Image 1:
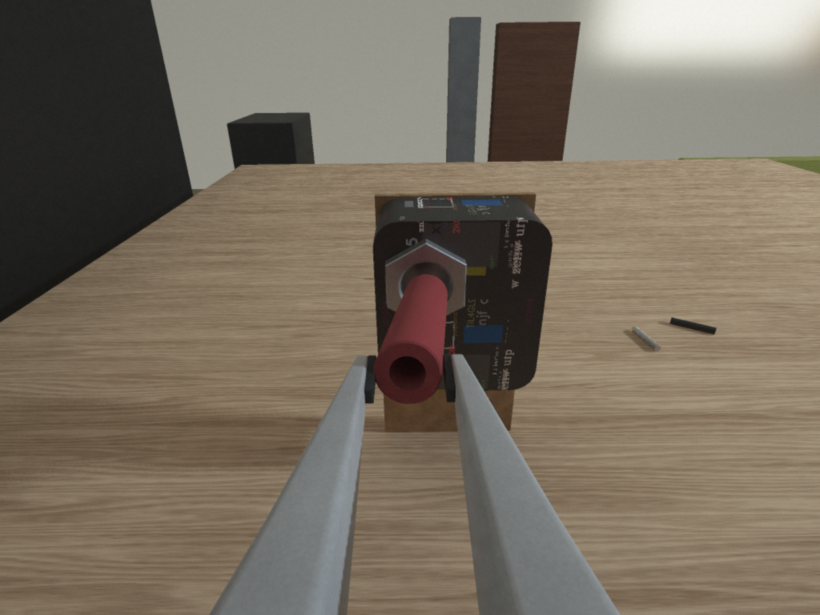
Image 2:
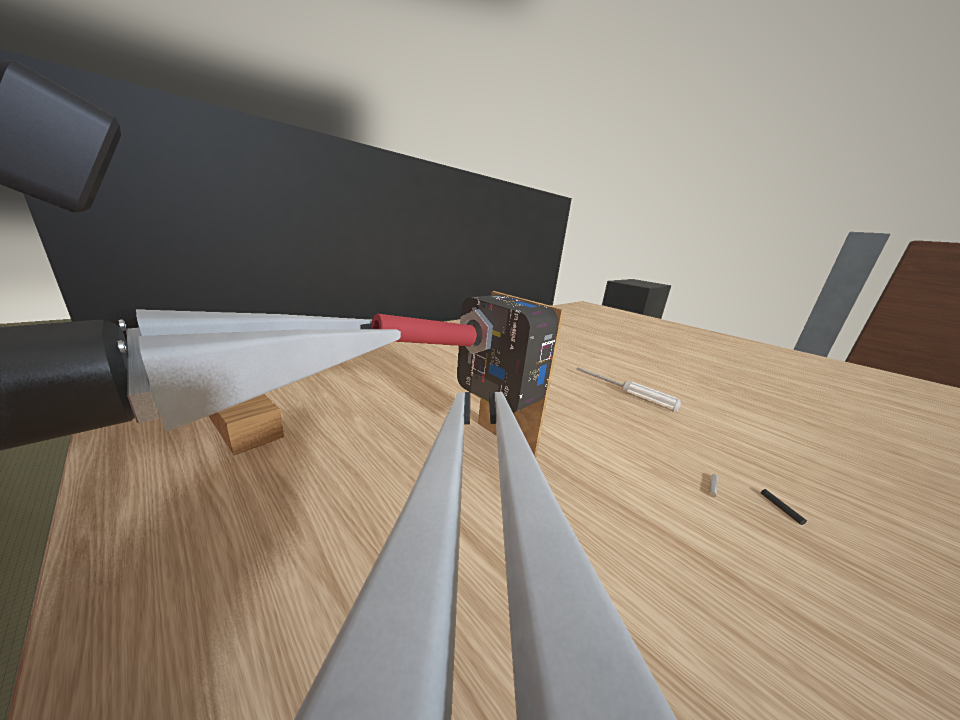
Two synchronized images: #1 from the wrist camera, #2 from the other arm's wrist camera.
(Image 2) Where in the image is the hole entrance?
(472,332)
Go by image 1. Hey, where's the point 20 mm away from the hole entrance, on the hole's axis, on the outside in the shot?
(427,307)
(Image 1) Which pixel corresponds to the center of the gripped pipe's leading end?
(426,295)
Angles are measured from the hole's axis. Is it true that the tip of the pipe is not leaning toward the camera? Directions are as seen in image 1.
Yes
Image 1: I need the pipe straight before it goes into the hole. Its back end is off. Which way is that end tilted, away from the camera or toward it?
Toward the camera.
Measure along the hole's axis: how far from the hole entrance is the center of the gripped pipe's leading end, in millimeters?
3.7 mm
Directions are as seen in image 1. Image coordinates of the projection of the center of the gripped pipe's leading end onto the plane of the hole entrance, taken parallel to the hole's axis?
(425,291)
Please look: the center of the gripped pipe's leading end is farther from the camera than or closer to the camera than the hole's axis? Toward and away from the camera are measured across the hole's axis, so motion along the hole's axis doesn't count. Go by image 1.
farther
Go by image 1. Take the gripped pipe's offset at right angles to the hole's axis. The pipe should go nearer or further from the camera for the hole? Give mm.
Nearer, 2.2 mm.
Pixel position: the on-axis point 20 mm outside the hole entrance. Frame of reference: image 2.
(455,336)
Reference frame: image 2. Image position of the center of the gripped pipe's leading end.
(469,335)
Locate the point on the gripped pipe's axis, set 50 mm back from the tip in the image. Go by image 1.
(417,332)
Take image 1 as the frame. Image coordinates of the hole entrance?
(425,286)
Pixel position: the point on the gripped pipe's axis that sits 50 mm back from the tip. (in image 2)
(419,331)
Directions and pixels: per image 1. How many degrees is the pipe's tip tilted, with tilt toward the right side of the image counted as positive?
5°
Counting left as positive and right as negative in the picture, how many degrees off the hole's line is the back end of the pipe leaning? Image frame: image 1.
5°
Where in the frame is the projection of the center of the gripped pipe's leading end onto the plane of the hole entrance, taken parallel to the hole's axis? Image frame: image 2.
(472,335)
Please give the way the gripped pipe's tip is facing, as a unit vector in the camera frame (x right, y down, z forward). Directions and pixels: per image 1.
[0.09, -0.27, 0.96]
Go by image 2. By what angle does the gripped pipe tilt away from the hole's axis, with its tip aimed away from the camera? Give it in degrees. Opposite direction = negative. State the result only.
-1
